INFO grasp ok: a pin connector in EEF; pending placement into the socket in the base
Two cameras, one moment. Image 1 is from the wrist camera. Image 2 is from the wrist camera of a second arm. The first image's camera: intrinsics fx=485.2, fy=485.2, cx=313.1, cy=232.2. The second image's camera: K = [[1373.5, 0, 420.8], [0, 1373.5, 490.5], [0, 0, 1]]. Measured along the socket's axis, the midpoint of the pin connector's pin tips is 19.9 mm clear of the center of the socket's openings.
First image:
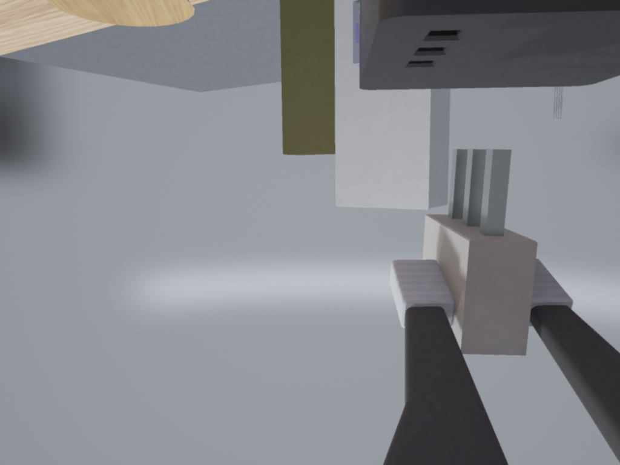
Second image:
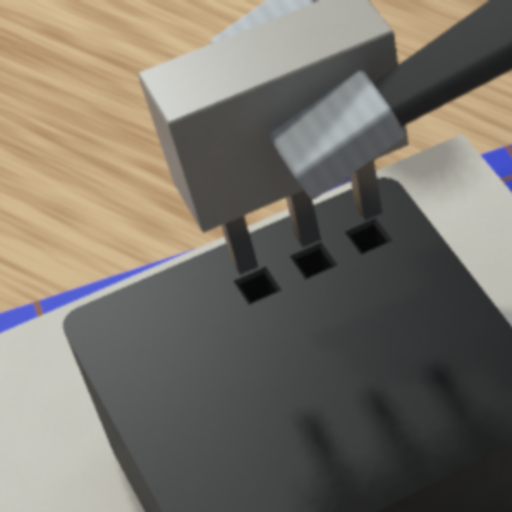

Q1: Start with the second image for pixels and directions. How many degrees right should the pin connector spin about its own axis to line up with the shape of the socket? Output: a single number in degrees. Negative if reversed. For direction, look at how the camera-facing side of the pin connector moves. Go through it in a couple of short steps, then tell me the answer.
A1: Across its leading end, its midline runs from [235, 268] to [378, 206]
Matched to the socket, that would run from [237, 270] to [376, 204]
So it's rolled about 3° left
Final answer: 3

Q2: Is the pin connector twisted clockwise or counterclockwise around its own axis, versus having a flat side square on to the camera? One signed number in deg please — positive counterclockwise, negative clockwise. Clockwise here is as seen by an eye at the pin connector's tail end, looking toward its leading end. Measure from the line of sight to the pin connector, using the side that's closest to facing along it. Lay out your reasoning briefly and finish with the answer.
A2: Across its leading end, its midline runs from [235, 268] to [378, 206]
Square to the camera, that would run from [230, 254] to [384, 220]
So it's rolled about 15° counterclockwise
Final answer: 15

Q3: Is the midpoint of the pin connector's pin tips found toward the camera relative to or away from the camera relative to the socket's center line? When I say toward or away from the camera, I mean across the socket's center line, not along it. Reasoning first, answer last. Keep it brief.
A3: The second image: leading end at [307, 237], socket at [313, 260]
The first image: leading end at [478, 149], socket at [432, 51]
Let g be the gap along the axis, d the offset away from the second image's camera, and s the offset to the right in the second image
s ≈ -0.4 mm
In the second image it looks 4.1 mm out along the axis: 0.67 g + 0.74 d = 4.1
In the first image it looks 20.9 mm out along the axis: 0.98 g - 0.11 d - 0.19 s = 20.9
Solving: g = 19.9 mm, d = -12.4 mm
Final answer: Toward

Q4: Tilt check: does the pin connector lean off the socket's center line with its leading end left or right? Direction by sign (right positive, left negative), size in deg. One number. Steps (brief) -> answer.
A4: Leading end at [307, 237]
30 mm back along its center line: [277, 104]
If it were straight, that would be at [287, 105]
The difference has a component of 10.0 px left
At about 6.4 px/mm, that's 10.0 / 6.4 = 1.6 mm
Its tail end leans asin(1.6 / 30) = 3° that way, so its leading end points right
Final answer: 3

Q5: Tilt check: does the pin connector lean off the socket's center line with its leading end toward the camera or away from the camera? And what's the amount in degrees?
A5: Toward, 1°

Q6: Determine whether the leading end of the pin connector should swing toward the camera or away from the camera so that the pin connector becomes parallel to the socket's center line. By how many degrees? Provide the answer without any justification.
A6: Away, 1°
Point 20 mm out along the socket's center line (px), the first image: [430, 149]
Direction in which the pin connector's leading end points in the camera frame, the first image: [0.02, -0.99, -0.17]
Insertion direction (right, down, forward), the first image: [-0.01, -0.99, -0.13]
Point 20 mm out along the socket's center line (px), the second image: [302, 185]
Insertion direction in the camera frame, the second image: [0.03, 0.53, 0.85]
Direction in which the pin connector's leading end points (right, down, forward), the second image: [0.09, 0.54, 0.84]
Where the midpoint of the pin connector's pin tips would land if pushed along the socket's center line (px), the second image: [318, 310]
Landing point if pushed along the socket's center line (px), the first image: [481, 55]
